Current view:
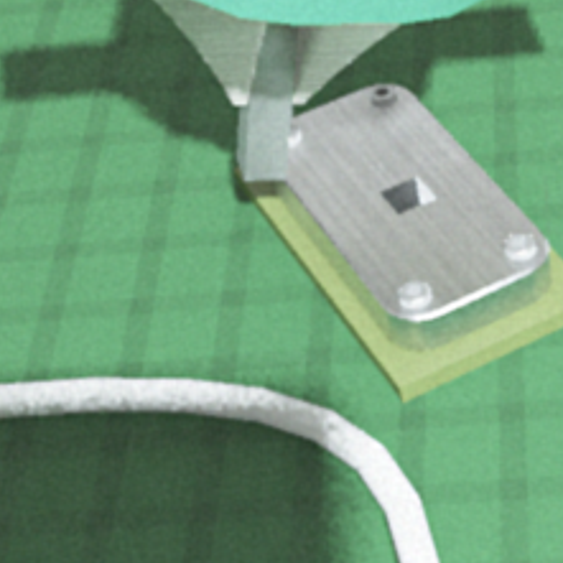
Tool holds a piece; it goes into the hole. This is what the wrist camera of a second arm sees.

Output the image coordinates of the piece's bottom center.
(261, 168)
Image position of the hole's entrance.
(407, 195)
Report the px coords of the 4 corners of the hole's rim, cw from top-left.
(378, 192), (416, 176), (435, 198), (398, 215)
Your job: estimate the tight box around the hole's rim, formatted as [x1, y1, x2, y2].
[378, 176, 435, 215]
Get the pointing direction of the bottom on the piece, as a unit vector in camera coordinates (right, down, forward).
[-0.16, 0.78, 0.60]
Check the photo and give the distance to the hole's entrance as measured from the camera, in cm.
31.2 cm
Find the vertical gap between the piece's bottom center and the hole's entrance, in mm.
8.8 mm
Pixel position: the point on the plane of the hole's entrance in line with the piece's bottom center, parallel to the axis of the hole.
(271, 206)
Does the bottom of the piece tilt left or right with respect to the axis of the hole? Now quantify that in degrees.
Left, 15°
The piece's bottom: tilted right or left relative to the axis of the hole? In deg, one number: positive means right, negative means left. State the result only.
-15
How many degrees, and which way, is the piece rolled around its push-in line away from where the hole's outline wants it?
12° clockwise.
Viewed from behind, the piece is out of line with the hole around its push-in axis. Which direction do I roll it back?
Counterclockwise
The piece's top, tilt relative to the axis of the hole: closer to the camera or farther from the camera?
Farther
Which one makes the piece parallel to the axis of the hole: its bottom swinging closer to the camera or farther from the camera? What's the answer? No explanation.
Farther
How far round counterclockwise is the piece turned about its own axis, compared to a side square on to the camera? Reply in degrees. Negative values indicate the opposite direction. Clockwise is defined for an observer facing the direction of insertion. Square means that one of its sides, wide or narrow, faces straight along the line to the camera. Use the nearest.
13
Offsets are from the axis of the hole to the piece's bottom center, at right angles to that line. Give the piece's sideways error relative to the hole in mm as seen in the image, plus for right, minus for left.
-24.1 mm
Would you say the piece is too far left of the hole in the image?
Yes
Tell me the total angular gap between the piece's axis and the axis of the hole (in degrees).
16°
